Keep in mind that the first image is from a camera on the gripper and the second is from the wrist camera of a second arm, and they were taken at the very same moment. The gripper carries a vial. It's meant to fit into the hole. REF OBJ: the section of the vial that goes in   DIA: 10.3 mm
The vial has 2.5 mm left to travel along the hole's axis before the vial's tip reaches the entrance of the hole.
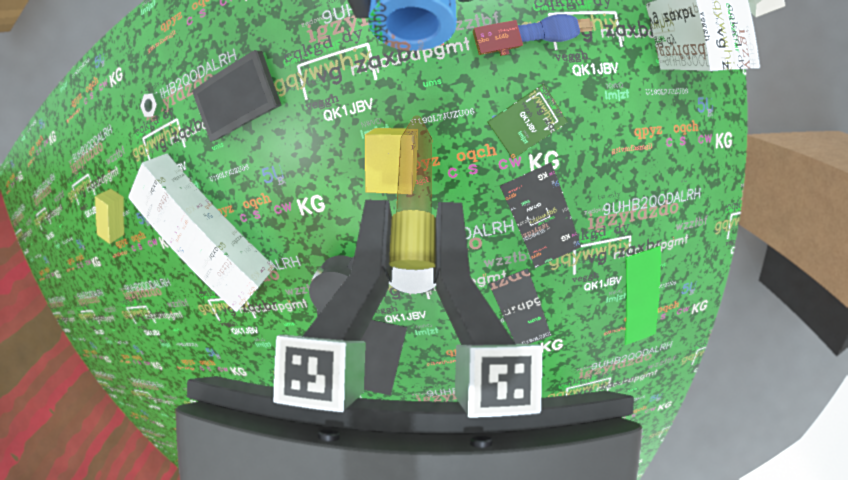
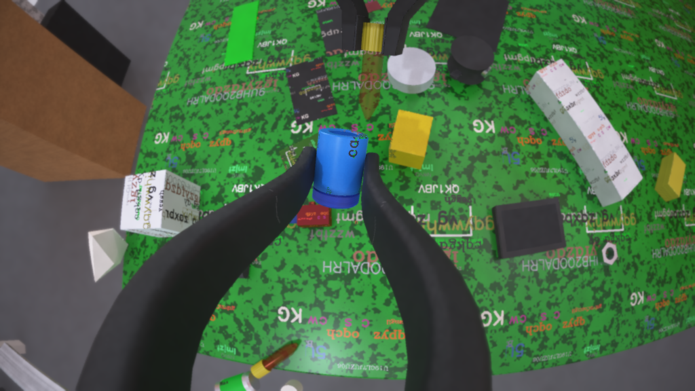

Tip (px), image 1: (417, 117)
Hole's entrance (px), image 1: (412, 26)
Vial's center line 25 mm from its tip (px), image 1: (414, 182)
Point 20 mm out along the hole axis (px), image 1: (408, 97)
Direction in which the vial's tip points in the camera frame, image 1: [0.02, -0.95, 0.31]
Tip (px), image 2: (367, 118)
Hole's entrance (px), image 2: (344, 132)
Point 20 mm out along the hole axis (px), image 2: (350, 83)
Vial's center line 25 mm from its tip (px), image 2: (371, 72)
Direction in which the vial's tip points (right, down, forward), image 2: [-0.07, 0.86, 0.51]
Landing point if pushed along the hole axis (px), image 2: (366, 123)
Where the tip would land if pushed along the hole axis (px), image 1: (417, 111)
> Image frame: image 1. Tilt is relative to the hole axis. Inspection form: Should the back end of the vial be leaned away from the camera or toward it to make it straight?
The back end should be leaned 11° away from the camera.
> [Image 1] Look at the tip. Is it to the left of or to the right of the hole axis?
Right
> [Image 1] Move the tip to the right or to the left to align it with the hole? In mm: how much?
2.5 mm left
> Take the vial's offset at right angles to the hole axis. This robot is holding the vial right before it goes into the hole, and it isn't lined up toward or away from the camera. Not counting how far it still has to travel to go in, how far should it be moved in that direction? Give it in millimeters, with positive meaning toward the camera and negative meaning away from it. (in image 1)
+43.0 mm
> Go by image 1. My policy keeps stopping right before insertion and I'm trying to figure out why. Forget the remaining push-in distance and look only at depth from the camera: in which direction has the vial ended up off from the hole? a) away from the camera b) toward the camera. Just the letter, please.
a
